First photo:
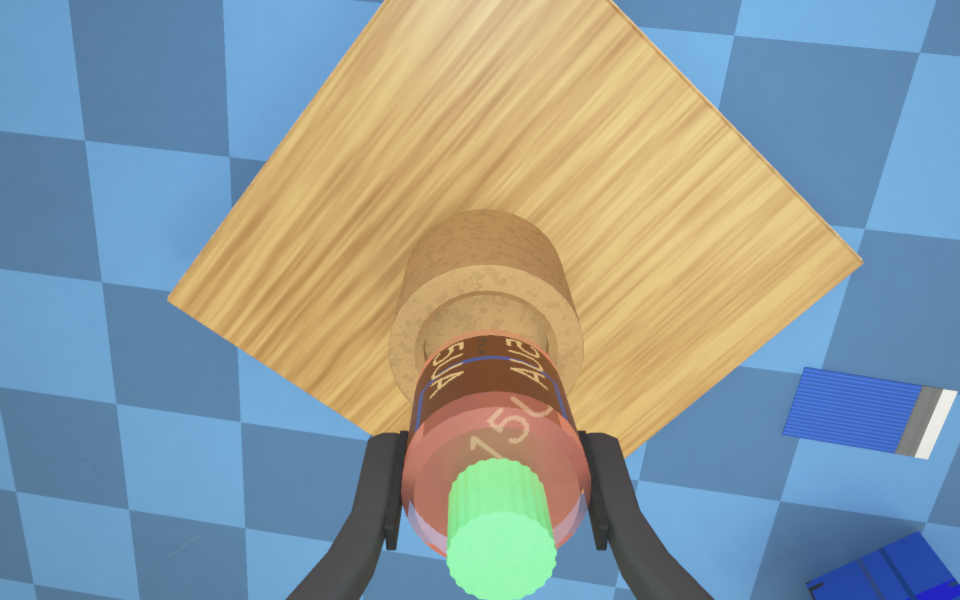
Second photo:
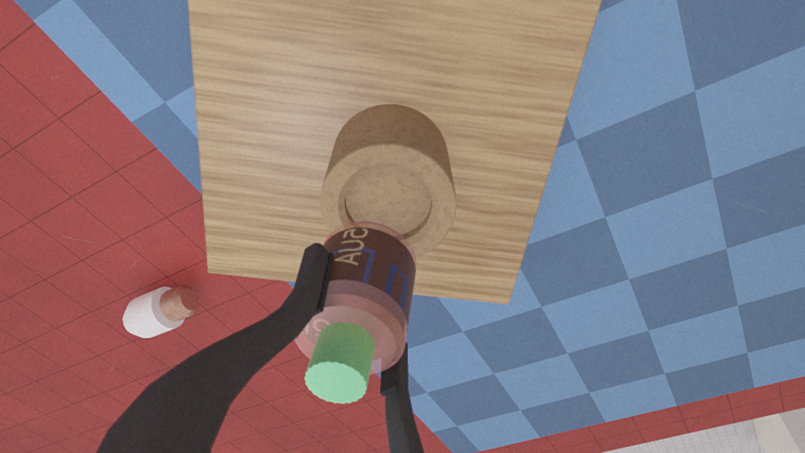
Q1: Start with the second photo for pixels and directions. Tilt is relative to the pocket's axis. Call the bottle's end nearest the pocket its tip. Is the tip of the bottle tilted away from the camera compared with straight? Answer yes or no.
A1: no
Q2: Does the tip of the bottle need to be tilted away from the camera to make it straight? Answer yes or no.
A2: yes
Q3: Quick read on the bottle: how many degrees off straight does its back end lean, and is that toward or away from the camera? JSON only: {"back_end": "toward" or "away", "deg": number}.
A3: {"back_end": "away", "deg": 4}
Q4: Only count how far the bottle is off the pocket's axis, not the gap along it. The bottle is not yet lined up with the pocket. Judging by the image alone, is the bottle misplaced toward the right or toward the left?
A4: Toward the left
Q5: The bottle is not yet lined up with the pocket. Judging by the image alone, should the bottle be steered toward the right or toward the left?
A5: Toward the right
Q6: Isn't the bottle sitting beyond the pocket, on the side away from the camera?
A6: Yes
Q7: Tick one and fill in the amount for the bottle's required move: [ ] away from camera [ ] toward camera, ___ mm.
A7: Toward camera, 4 mm
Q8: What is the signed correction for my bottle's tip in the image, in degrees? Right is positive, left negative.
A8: -6°
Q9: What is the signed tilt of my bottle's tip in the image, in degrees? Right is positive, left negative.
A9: 6°
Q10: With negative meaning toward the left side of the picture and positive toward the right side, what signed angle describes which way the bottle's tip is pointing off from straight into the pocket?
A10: +6°
